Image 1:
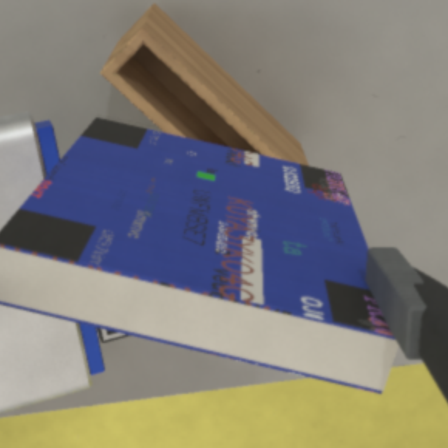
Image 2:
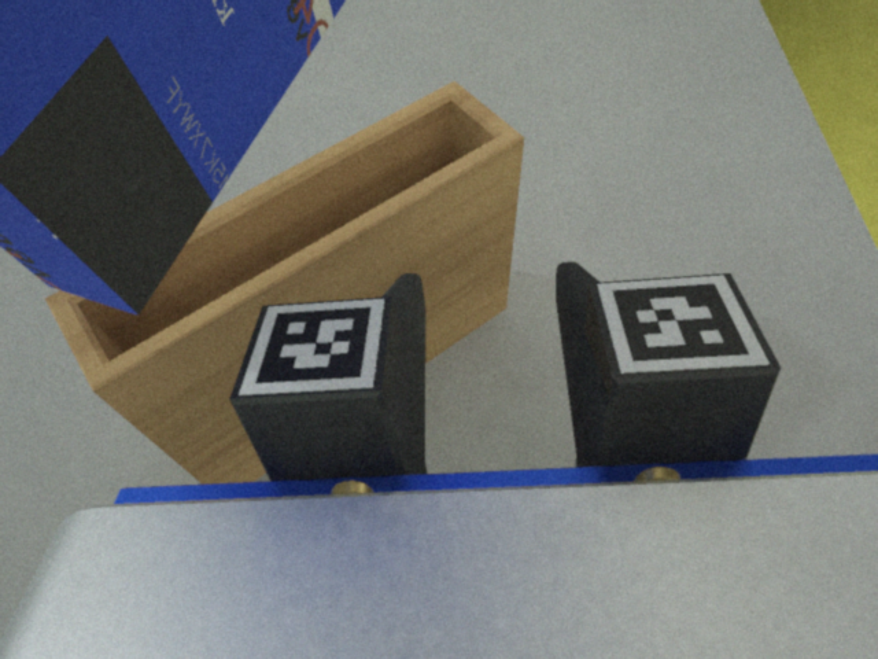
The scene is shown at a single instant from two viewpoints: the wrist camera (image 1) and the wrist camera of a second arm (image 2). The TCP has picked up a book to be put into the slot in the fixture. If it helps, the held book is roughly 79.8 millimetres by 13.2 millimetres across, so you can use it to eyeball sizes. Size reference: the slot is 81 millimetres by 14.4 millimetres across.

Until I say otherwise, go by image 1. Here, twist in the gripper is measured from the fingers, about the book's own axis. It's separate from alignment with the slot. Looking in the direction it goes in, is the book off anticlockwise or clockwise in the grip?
clockwise

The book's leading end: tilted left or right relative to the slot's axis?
right

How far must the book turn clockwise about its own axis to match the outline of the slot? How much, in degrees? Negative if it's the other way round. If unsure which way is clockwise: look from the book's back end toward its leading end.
32

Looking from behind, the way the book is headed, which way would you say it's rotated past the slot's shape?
Counterclockwise.

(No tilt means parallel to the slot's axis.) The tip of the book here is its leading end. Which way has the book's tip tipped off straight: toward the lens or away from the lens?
Away from the lens, by 3°.

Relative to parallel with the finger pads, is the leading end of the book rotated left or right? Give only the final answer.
right
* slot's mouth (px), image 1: (212, 136)
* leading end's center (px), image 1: (213, 163)
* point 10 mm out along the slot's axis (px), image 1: (213, 145)
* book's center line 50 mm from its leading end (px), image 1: (204, 220)
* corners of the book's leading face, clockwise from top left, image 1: (96, 116), (340, 172), (329, 210), (89, 155)
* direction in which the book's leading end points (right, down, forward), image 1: [0.08, -0.28, 0.96]
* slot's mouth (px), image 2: (301, 210)
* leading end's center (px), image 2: (254, 73)
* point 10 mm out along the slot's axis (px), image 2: (287, 170)
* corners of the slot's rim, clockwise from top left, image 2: (74, 300), (451, 96), (496, 134), (106, 358)
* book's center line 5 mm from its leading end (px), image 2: (241, 42)
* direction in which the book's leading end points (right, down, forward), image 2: [0.09, 0.47, 0.88]
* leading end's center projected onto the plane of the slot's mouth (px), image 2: (300, 211)
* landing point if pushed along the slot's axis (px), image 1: (212, 136)
